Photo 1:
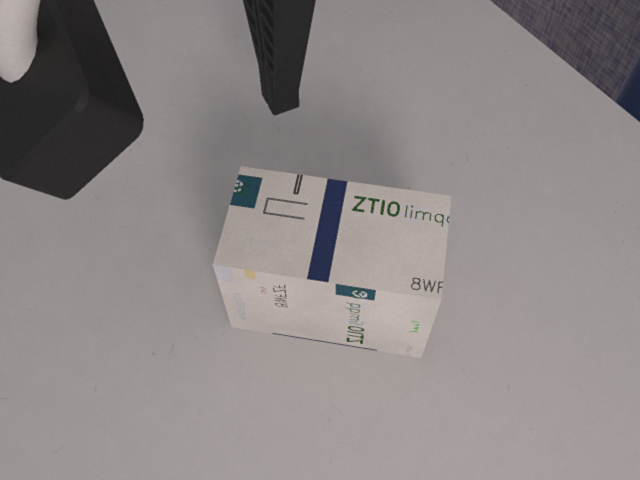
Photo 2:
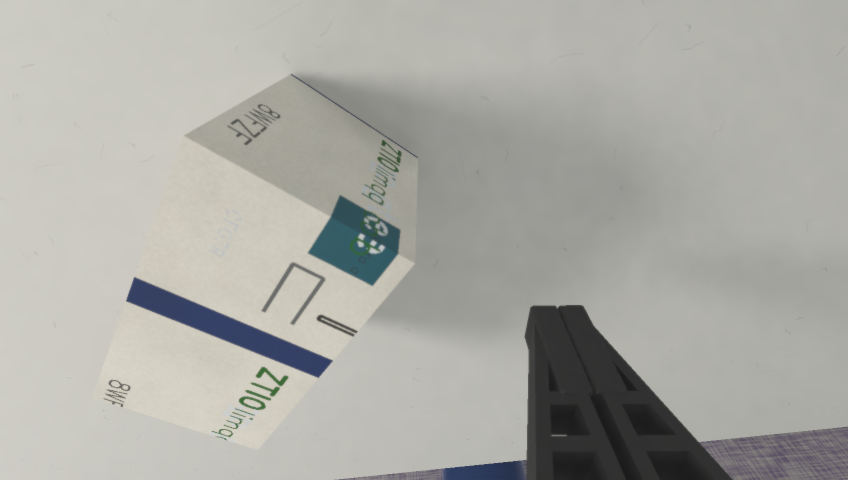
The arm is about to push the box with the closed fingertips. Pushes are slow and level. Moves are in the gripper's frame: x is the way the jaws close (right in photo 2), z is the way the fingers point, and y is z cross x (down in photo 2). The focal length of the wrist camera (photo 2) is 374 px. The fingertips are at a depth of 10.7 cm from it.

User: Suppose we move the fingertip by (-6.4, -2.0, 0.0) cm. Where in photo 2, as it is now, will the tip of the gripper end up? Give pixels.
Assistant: (317, 266)

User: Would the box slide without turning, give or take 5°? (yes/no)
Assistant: no
